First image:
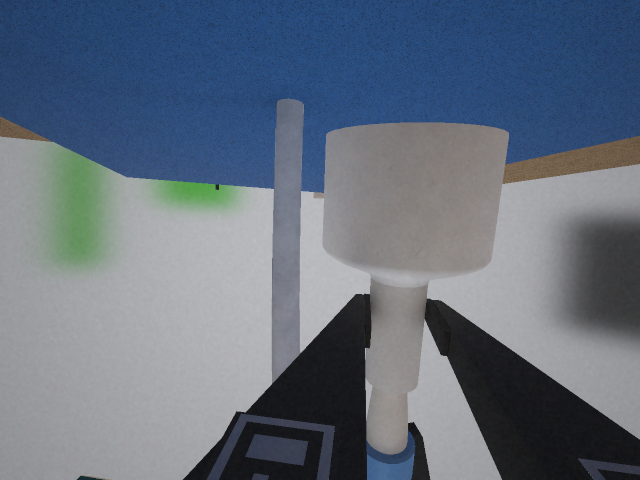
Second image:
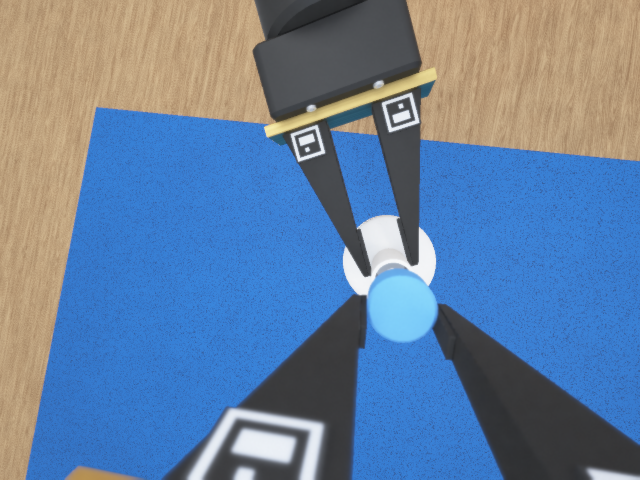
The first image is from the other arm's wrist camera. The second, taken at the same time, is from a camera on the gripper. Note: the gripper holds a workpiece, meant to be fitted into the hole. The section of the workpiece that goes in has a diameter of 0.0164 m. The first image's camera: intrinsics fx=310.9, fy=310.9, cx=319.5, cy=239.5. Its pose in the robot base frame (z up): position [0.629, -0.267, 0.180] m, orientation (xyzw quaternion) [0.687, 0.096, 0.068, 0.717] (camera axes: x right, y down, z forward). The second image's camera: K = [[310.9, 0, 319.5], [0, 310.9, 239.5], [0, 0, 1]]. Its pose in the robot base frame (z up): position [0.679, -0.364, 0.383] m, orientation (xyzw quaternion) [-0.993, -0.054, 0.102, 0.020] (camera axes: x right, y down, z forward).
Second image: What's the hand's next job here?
It's lined up and straight, so slide it straight in.
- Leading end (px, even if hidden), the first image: (390, 380)
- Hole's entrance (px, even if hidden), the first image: (390, 376)
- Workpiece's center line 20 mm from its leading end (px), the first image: (386, 425)
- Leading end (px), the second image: (393, 282)
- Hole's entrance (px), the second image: (393, 281)
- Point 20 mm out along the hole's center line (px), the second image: (396, 292)
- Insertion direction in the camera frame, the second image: [0.17, -0.10, 0.98]
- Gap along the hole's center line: 2.1 mm
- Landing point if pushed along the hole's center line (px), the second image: (393, 280)
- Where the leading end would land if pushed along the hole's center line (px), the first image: (391, 376)
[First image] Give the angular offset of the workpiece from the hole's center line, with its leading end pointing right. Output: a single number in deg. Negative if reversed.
0
